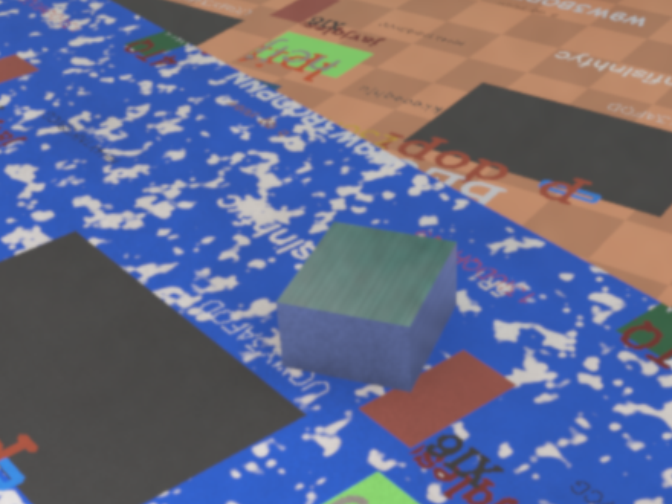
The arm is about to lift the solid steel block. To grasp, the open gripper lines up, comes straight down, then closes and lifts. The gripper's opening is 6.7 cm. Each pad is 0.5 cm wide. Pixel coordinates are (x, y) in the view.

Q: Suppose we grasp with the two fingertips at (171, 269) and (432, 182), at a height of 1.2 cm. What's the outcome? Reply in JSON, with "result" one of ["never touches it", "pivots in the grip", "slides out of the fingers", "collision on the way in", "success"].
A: {"result": "never touches it"}
